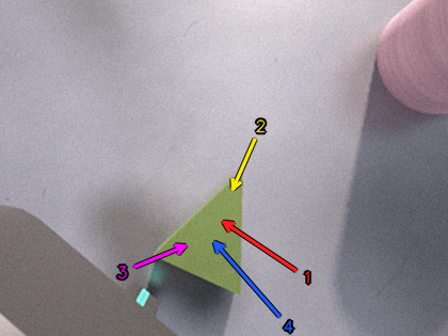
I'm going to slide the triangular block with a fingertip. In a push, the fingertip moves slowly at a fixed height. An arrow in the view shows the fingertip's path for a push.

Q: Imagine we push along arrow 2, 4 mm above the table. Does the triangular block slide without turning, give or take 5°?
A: Yes.
